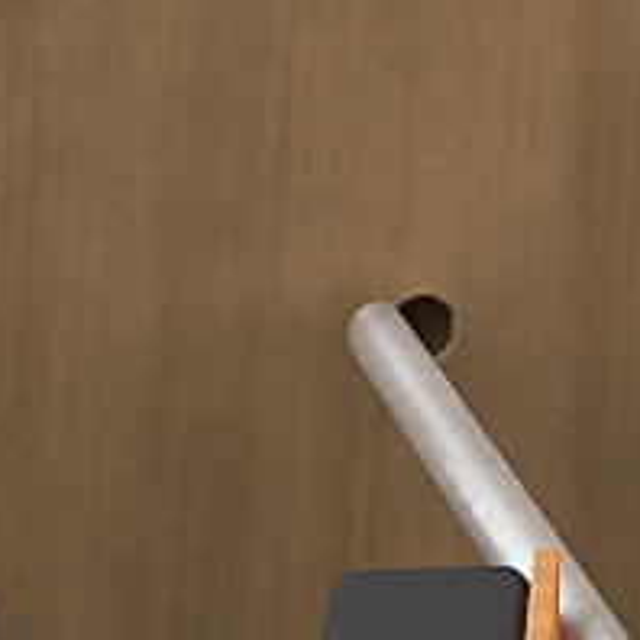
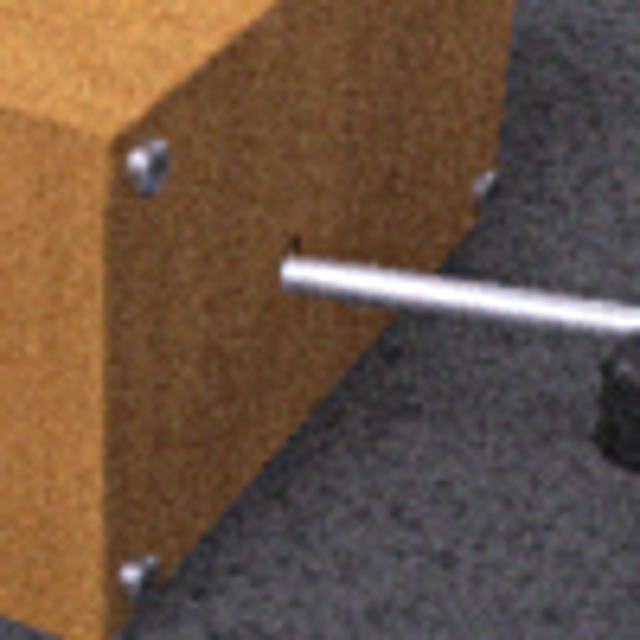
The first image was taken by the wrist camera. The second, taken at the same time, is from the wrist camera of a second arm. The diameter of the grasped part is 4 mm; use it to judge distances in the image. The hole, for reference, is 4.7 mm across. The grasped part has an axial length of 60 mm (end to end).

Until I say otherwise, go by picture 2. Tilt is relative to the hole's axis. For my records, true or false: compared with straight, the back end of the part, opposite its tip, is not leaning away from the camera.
False
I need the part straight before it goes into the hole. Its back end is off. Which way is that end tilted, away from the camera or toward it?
Away from the camera.
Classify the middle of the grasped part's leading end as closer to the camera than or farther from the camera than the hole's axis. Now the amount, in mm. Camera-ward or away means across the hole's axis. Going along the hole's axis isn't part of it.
Closer, 3.1 mm
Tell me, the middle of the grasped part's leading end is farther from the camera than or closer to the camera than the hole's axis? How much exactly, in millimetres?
Closer, 3.1 mm
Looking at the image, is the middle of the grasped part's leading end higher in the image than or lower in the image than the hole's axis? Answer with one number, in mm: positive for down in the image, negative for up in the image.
1.6
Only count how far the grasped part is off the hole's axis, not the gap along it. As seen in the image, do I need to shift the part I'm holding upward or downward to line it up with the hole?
upward
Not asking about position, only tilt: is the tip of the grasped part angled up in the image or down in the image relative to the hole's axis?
Down
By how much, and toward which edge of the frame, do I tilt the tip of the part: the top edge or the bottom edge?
10° toward the top edge
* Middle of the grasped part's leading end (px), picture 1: x=374, y=329
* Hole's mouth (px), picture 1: x=421, y=331
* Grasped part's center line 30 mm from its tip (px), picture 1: x=530, y=562
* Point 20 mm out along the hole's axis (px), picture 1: x=428, y=481
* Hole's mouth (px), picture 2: x=294, y=259
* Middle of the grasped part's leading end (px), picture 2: x=285, y=273
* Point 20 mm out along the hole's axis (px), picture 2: x=472, y=319
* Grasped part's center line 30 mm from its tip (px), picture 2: x=579, y=318
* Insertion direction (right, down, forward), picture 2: [-0.93, -0.31, 0.19]
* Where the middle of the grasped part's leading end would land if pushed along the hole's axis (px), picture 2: x=278, y=270
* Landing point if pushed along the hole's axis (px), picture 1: x=374, y=324
